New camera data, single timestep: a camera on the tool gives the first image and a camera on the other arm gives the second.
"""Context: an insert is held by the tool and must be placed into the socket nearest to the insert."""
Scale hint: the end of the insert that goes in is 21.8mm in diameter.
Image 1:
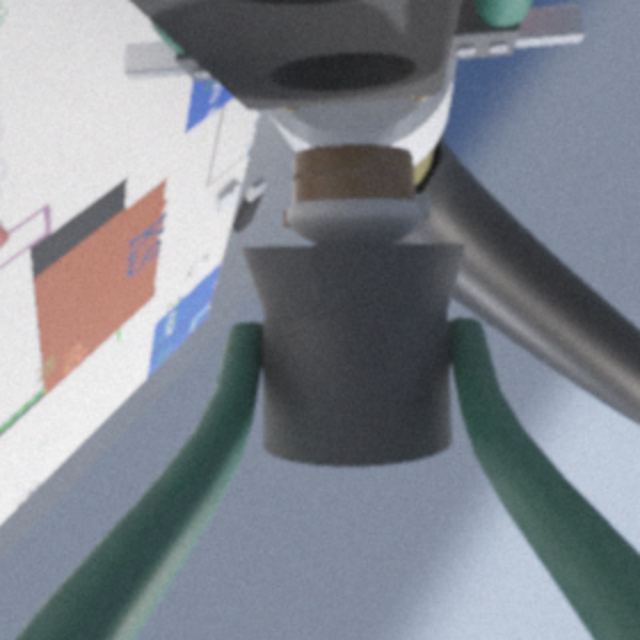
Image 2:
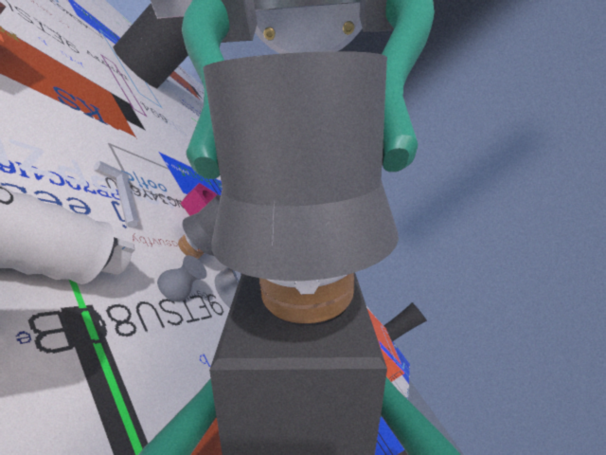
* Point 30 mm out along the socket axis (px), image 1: x=357, y=257
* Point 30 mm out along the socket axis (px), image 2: x=307, y=201
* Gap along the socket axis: 11.2 mm

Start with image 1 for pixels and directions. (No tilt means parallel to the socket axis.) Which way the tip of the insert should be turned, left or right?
It should be turned to the left.

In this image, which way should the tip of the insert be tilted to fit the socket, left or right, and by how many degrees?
Left, 3 degrees
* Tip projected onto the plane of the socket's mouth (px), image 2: x=307, y=330
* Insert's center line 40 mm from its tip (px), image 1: x=357, y=384
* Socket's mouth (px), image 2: x=306, y=297

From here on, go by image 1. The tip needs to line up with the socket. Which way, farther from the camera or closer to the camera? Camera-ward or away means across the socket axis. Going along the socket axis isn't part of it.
Closer
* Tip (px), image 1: x=353, y=152
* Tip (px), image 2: x=307, y=294
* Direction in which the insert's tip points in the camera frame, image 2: [0.05, 0.92, 0.39]

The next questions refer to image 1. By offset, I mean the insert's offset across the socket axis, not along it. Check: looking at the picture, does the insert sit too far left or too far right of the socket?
Too far right
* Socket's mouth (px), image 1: x=344, y=73
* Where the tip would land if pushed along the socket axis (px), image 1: x=349, y=92
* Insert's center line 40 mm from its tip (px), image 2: x=298, y=118
